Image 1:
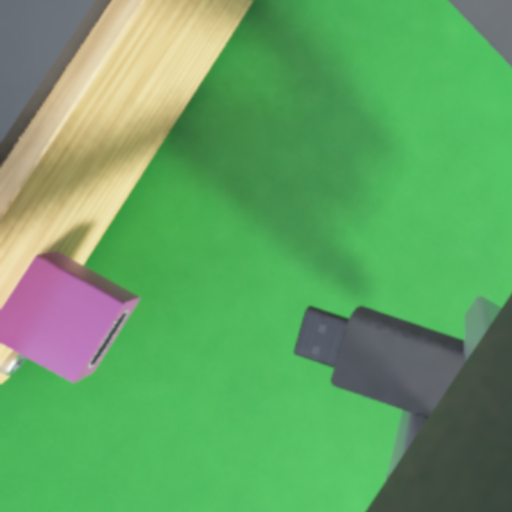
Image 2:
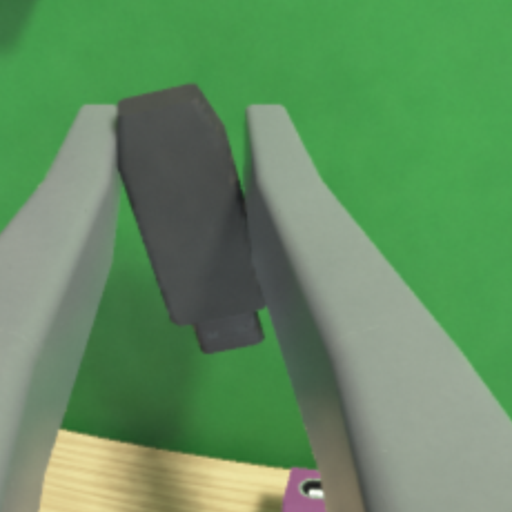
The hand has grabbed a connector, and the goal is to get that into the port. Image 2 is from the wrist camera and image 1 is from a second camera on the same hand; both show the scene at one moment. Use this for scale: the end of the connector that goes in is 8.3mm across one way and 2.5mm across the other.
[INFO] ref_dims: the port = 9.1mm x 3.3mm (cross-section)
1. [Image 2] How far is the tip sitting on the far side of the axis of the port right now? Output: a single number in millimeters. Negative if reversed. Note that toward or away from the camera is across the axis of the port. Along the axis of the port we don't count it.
2.4
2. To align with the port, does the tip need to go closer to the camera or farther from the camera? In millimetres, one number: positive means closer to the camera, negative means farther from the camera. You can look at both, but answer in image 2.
2.4
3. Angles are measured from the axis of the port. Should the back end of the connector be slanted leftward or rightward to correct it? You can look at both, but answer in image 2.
It should be slanted rightward.
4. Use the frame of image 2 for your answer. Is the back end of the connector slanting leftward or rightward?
It slants leftward.
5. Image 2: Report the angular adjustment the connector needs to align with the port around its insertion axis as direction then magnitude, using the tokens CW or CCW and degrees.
CW 14.7
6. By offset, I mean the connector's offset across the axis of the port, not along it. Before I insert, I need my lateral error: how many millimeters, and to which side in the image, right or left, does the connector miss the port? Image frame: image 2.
14.7 mm, left
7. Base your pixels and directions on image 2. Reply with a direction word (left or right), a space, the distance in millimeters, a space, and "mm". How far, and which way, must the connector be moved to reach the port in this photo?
right 14.7 mm
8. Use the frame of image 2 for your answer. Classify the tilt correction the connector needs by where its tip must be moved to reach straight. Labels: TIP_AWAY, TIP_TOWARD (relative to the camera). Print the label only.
TIP_TOWARD
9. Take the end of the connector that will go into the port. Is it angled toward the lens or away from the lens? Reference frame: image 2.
Away from the lens
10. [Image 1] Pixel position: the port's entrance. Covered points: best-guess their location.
(108, 338)
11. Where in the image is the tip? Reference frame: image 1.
(301, 329)
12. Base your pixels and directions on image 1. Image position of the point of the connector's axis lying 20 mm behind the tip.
(423, 371)
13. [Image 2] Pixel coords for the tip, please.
(233, 344)
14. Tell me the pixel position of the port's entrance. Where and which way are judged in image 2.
(334, 490)
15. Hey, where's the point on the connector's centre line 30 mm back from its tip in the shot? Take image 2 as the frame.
(173, 152)
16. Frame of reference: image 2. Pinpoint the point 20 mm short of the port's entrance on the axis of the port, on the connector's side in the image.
(347, 382)
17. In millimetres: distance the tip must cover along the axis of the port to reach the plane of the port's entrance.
23.5 mm
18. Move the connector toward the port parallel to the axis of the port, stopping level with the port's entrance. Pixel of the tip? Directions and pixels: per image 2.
(228, 473)
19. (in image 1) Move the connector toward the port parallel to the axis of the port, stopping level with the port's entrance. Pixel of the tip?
(164, 251)
